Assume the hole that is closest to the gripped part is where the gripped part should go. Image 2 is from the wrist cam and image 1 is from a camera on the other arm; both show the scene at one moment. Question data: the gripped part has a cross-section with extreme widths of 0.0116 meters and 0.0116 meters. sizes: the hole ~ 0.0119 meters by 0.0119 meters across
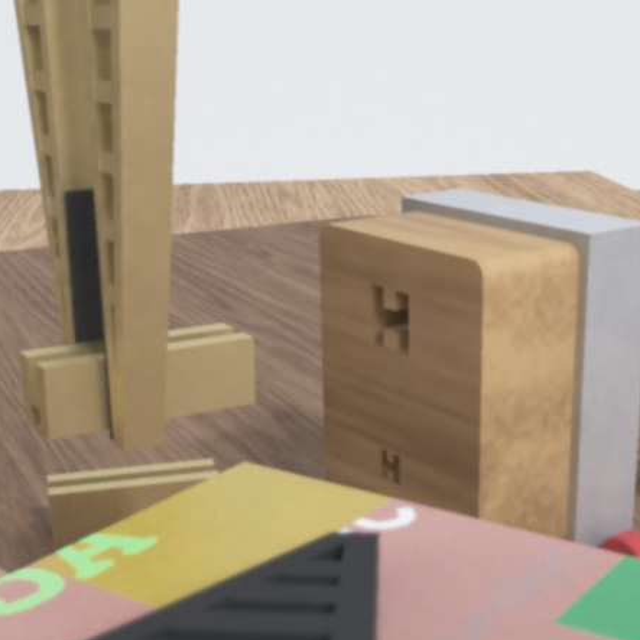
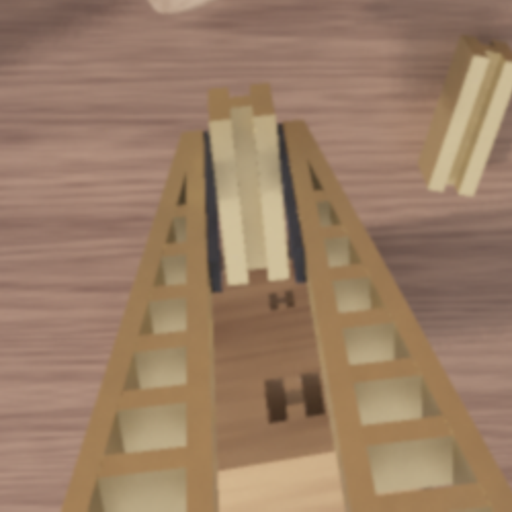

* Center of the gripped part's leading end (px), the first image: (239, 362)
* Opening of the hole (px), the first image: (389, 319)
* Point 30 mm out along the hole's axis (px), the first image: (254, 346)
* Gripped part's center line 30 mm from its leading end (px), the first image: (73, 388)
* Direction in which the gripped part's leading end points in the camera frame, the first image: [0.85, -0.17, 0.50]
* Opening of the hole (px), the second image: (294, 396)
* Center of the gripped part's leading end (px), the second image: (256, 262)
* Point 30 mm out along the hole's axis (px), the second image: (273, 283)
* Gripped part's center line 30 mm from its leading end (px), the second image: (243, 131)
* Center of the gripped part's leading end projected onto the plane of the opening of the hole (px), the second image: (281, 393)
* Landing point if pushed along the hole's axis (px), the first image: (397, 330)
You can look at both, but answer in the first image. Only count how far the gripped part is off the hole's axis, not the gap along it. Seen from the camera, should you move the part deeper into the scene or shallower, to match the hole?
Deeper
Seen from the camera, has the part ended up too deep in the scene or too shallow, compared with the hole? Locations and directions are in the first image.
Too shallow
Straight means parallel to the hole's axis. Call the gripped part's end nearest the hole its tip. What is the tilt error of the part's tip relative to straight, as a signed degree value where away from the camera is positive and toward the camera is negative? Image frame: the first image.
-3.4°
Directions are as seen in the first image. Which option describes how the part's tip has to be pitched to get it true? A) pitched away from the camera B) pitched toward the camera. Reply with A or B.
A
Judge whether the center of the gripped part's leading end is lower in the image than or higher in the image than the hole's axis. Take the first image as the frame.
Lower
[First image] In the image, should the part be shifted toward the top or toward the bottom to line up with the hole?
Toward the top
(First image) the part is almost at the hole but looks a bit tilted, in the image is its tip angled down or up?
its tip is angled down.
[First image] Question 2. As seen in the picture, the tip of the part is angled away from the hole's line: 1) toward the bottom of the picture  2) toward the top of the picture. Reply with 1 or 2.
1
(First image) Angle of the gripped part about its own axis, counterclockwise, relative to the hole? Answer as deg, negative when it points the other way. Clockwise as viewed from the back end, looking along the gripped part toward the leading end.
0.0
